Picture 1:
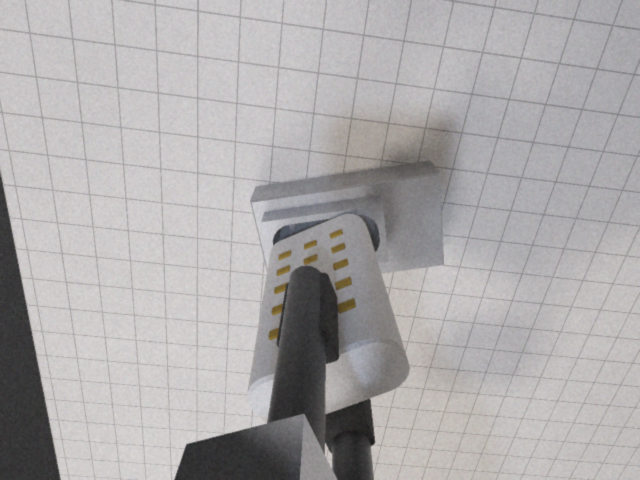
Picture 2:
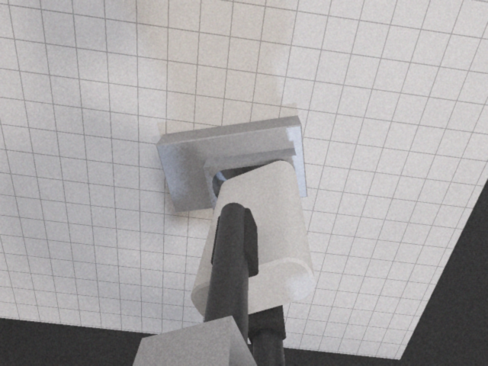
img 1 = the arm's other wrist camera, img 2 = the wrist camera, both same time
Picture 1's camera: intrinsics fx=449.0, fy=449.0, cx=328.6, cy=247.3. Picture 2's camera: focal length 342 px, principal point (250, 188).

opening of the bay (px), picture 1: (326, 242)
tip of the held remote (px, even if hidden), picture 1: (319, 245)
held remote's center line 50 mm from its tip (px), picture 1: (323, 314)
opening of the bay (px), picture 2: (253, 183)
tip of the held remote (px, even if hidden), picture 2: (258, 184)
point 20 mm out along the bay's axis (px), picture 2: (252, 201)
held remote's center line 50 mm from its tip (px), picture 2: (255, 237)
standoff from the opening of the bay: 1.8 mm
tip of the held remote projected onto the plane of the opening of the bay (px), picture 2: (258, 182)
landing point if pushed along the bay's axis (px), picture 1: (319, 243)

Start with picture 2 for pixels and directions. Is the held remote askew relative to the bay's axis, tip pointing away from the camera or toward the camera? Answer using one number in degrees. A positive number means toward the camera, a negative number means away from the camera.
0

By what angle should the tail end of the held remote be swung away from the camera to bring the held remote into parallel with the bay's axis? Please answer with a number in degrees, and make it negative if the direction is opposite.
0

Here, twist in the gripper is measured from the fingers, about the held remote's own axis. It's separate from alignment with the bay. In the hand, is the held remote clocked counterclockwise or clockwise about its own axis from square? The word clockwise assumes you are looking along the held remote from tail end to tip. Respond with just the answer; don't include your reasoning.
counterclockwise

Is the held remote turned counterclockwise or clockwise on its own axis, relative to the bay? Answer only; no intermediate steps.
counterclockwise

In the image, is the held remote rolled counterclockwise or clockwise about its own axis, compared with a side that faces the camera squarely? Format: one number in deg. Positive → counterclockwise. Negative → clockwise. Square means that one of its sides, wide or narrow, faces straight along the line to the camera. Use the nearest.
26

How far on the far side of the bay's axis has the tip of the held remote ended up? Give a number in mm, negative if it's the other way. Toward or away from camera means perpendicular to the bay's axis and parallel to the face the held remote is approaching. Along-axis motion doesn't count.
-0.5
